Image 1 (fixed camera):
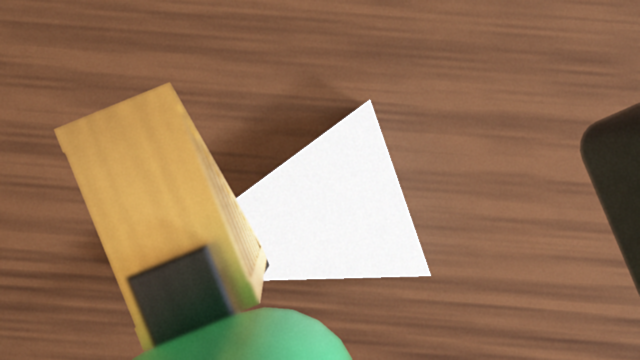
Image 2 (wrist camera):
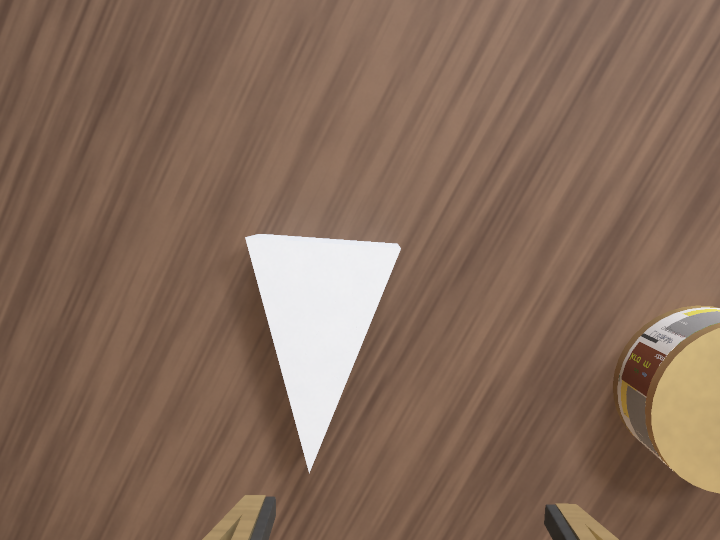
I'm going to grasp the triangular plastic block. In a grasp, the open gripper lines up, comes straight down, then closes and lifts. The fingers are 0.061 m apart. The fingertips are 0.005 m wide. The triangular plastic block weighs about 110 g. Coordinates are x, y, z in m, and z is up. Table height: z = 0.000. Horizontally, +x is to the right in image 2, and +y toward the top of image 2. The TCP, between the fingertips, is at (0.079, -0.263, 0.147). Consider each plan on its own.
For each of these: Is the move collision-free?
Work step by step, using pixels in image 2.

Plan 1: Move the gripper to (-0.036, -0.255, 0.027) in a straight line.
Path of the gripper's tip: (409, 509) to (151, 331)
Height above the table: 0.147 m to 0.027 m
Nothing is in the way.
Answer: Yes

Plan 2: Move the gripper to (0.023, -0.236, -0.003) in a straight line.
Path of the gripper's tip: (409, 509) to (283, 282)
Height above the table: 0.147 m to -0.003 m
After 0.130 m, a finger hits the triangular plastic block at (363, 309).
Answer: No

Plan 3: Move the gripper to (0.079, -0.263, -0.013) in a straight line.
Path of the gripper's tip: (409, 509) to (386, 327)
Height above the table: 0.147 m to -0.013 m
After 0.120 m, a finger hits the triangular plastic block at (321, 344).
Answer: No
